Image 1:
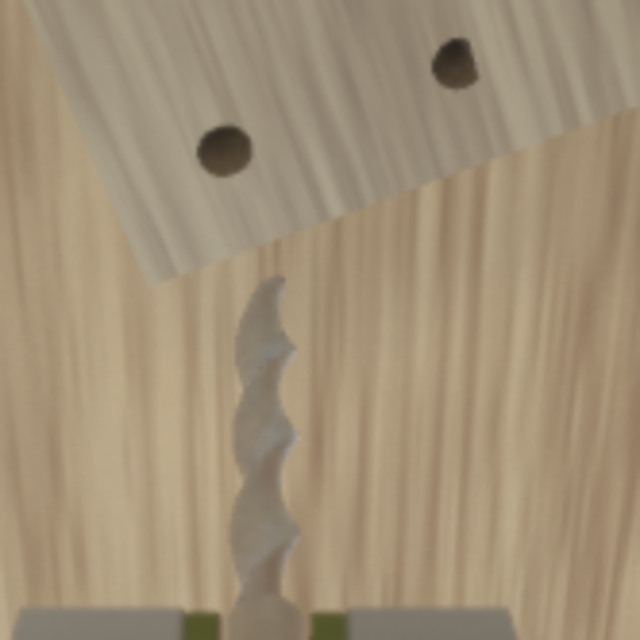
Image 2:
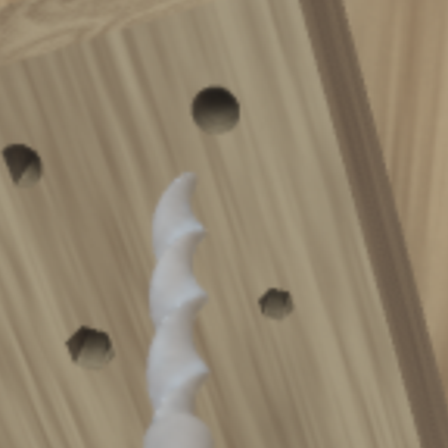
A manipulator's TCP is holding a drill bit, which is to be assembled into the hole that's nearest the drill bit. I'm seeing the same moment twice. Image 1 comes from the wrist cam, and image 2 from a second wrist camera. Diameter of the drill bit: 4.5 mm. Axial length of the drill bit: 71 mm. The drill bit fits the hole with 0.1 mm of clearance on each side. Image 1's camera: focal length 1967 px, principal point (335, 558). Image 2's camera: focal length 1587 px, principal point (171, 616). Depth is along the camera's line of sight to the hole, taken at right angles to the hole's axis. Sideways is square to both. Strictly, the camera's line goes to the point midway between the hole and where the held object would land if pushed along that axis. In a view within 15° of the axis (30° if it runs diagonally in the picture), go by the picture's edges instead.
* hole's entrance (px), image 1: (225, 151)
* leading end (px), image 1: (265, 297)
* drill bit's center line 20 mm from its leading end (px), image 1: (265, 443)
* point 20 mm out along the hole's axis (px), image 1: (260, 270)
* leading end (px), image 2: (179, 193)
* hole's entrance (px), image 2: (215, 110)
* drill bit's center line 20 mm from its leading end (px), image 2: (179, 303)
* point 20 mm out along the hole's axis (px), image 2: (184, 188)
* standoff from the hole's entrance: 23 mm
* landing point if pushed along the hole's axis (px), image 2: (216, 103)
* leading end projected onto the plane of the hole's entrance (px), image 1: (224, 158)
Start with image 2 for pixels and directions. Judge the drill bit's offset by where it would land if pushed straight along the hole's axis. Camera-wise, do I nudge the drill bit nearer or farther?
farther
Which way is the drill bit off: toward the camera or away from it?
Toward the camera, 1 mm.
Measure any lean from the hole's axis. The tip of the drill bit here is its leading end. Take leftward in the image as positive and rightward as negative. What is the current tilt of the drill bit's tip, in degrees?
8.8°
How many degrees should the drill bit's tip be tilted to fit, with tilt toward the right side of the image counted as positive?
8.8°
